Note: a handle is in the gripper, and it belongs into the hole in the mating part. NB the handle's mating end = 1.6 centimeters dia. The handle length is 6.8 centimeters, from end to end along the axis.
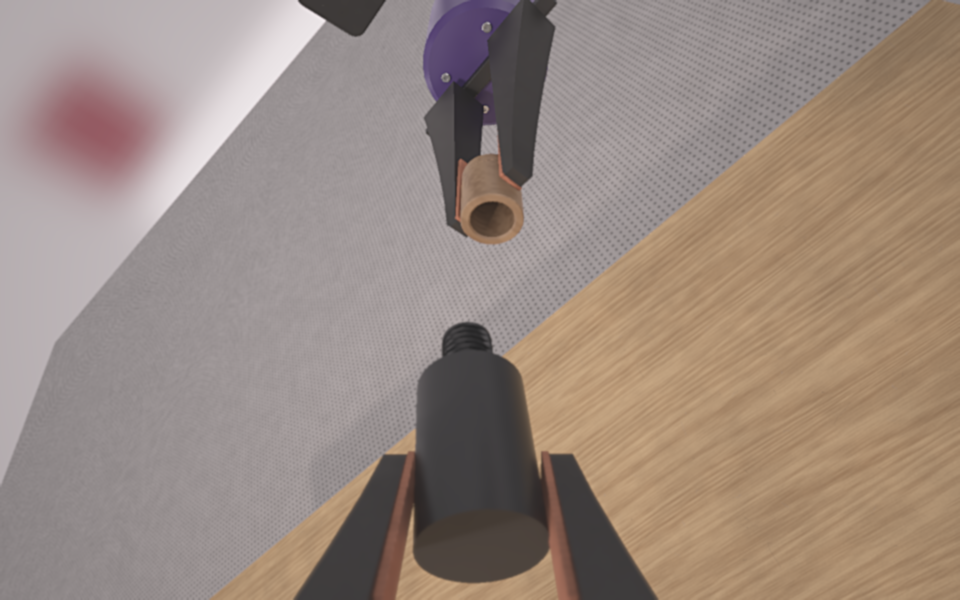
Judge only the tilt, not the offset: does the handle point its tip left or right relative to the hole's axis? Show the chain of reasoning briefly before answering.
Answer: Tip at (466, 340)
50 mm back along its center line: (476, 476)
If it were straight, that would be at (463, 496)
The difference has a component of 14.1 px right
At about 4.13 px/mm, that's 14.1 / 4.13 = 3.4 mm
Its back end leans asin(3.4 / 50) = 4° that way, so its tip points left
Final answer: left
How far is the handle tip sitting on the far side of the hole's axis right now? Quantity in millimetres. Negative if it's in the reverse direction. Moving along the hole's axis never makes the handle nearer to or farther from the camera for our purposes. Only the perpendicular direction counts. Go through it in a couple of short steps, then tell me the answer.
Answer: Tip at (466, 340), hole at (492, 220)
Gap along the axis ≈ 53.8 mm
Pushed straight in, it lands at (468, 231)
Its miss has a component of 10.4 px farther from the camera
Scale that way ≈ 2.1 px/mm
Offset = 10.4 / 2.1 = 5.0 mm
Final answer: 5.0
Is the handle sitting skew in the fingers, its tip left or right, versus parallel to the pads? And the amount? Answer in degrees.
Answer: left, 4°
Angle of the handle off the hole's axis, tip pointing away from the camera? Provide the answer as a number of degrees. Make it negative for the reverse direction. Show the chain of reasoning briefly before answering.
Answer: If it were straight, the handle would be seen about 50° from end-on
It's seen about 40° from end-on
Its back end leans 50 - 40 = 10° closer to the camera, so its tip points farther from the camera
Final answer: 10
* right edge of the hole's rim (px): (514, 220)
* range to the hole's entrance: 20.1 cm
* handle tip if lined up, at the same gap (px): (495, 329)
